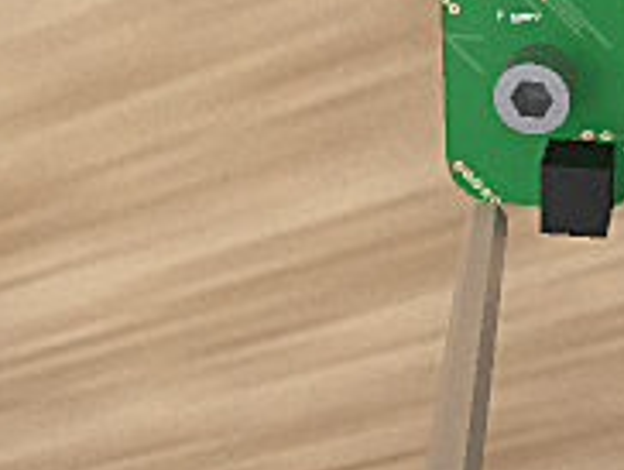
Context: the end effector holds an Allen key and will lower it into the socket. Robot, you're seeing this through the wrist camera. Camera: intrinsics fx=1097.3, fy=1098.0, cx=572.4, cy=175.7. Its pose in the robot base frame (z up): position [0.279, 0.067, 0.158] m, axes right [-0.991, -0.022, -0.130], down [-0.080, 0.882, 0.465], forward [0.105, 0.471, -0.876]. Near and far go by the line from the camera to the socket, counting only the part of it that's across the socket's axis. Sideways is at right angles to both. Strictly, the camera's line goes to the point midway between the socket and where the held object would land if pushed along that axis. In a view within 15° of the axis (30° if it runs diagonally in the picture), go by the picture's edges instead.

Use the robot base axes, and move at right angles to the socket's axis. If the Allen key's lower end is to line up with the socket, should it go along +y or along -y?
-y
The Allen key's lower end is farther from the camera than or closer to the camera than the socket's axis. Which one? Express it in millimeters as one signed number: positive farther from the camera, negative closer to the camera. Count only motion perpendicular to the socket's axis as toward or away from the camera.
7
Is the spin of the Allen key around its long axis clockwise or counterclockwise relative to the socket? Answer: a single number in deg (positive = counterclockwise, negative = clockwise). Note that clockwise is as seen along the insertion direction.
2
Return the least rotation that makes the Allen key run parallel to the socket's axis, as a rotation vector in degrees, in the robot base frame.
[4, 7, 0]
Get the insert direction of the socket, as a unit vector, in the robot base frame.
[0.00, 0.00, -1.00]
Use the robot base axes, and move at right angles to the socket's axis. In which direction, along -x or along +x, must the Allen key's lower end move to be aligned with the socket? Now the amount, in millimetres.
-x, 2 mm
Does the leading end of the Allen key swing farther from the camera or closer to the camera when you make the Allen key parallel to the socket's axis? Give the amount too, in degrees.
farther, 1°
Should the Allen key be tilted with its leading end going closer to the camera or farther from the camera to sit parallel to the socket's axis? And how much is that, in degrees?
farther, 1°
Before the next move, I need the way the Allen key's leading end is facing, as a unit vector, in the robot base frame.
[0.12, -0.07, -0.99]
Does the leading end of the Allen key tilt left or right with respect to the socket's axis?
left
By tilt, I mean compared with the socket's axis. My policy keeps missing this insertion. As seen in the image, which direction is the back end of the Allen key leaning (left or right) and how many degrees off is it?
Right, 8 degrees
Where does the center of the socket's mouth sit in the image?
[531, 99]
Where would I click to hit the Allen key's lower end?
[487, 216]
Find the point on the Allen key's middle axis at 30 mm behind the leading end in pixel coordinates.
[459, 427]
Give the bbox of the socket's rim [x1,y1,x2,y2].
[510, 80, 552, 118]
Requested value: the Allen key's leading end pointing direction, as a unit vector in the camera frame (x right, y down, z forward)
[0.01, -0.53, 0.85]
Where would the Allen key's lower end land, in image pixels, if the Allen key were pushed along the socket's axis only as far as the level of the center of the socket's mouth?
[514, 147]
